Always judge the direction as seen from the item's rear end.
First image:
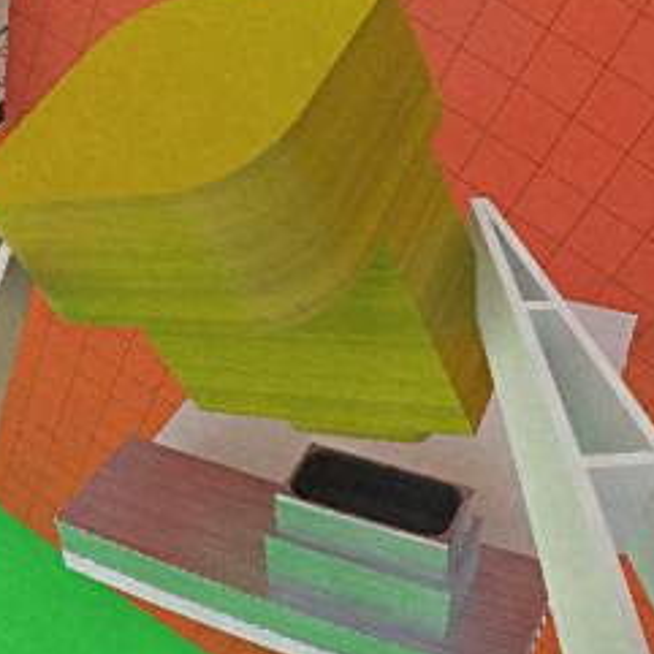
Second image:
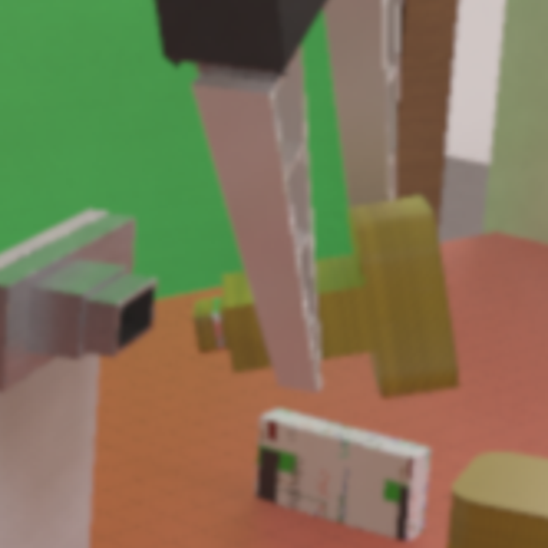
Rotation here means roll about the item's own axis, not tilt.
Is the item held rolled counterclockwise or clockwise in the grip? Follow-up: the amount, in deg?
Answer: Clockwise, 29°
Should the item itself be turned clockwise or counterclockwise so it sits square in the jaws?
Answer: Counterclockwise
